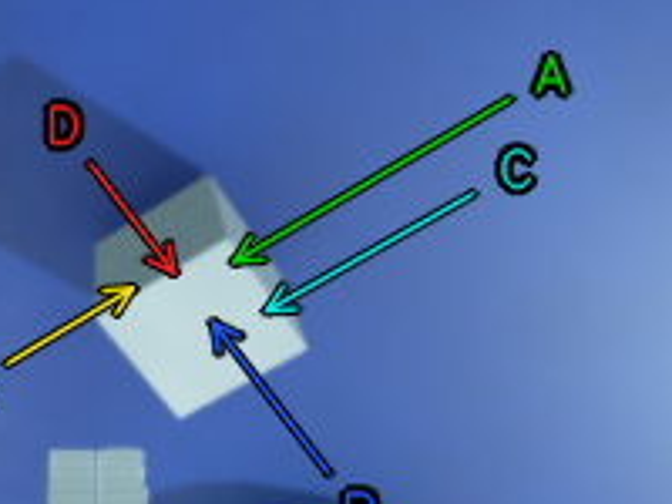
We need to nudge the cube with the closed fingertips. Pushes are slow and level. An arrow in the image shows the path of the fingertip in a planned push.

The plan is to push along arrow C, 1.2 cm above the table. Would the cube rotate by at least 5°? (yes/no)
yes
